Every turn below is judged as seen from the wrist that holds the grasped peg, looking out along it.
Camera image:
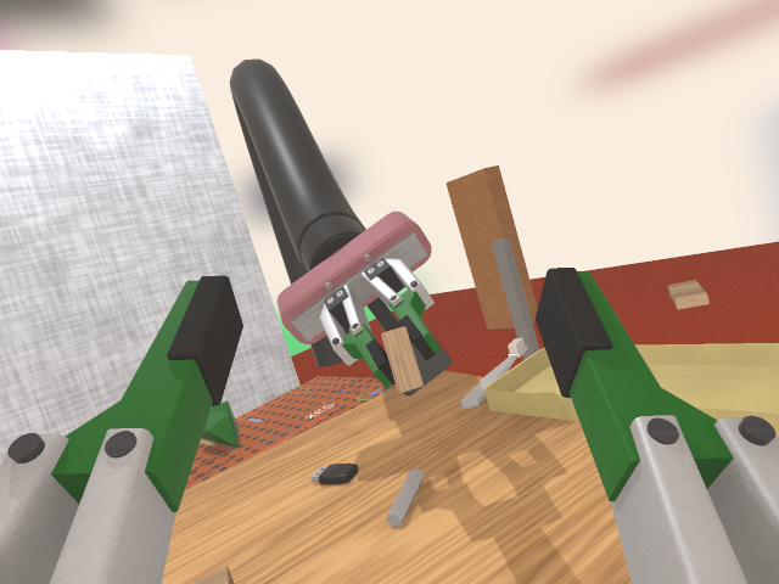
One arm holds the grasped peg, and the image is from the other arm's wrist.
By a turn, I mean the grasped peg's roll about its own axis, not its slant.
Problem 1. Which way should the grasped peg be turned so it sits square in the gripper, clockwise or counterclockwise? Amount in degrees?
clockwise, 19°
